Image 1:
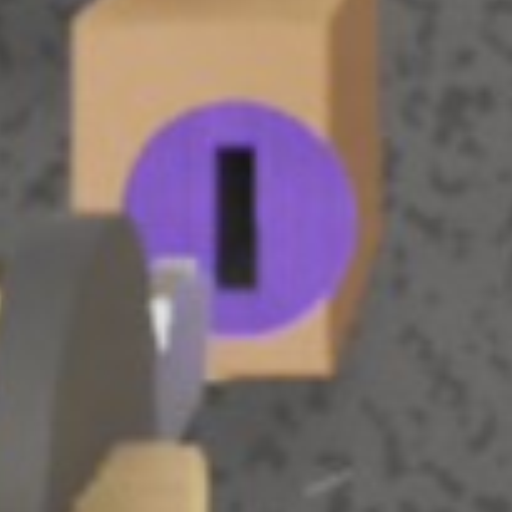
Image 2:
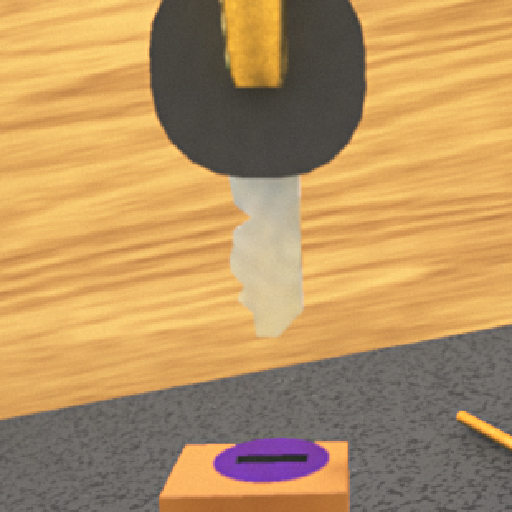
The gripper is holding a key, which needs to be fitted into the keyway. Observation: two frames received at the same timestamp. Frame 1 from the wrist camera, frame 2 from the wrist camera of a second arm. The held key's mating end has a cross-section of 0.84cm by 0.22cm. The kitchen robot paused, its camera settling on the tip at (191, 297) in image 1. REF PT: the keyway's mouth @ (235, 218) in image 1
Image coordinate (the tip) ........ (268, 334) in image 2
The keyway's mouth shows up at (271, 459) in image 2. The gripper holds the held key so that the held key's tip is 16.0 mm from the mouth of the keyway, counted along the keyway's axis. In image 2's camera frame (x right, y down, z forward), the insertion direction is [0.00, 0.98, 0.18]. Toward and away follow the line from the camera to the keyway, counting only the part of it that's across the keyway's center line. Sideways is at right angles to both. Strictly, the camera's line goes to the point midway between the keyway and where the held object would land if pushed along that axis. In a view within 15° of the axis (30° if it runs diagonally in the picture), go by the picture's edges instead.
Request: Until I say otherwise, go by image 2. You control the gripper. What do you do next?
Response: It's lined up and straight, so guide it straight in.
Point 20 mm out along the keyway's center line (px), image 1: (178, 320)
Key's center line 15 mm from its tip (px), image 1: (139, 389)
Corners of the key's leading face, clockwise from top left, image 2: (258, 332), (279, 332), (277, 336), (256, 337)
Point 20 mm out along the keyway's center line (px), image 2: (267, 302)
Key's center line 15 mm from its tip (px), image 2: (264, 211)
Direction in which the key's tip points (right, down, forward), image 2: [0.00, 0.98, 0.18]
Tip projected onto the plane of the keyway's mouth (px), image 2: (271, 459)
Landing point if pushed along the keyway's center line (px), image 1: (235, 218)
